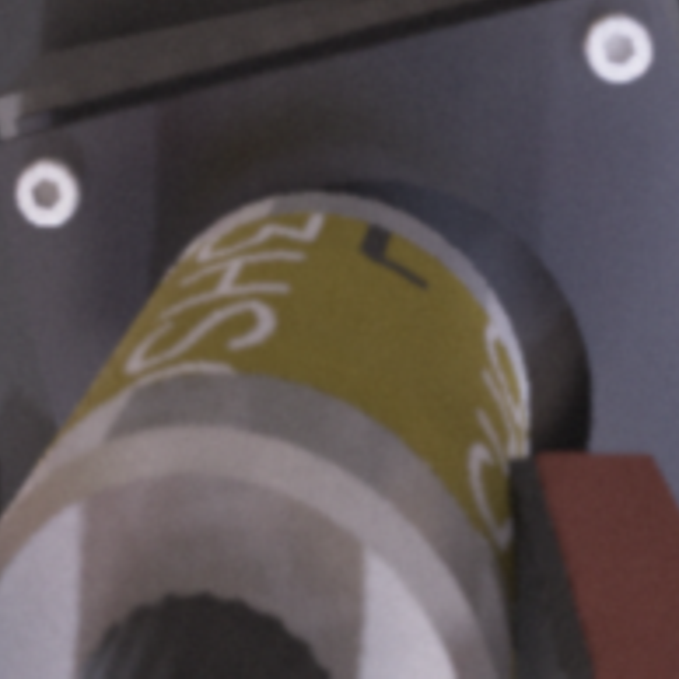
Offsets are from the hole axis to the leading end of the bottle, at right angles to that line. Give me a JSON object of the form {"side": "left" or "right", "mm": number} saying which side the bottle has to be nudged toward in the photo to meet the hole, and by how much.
{"side": "right", "mm": 4.9}
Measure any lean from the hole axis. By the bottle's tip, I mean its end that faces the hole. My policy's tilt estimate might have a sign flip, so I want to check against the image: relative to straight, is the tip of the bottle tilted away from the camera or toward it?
The tip is tilted toward the camera.
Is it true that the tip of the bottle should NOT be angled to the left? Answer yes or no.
no
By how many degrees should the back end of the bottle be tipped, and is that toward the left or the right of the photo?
5°, toward the right.
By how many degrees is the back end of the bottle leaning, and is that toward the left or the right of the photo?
5°, toward the left.
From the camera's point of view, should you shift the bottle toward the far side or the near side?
The far side
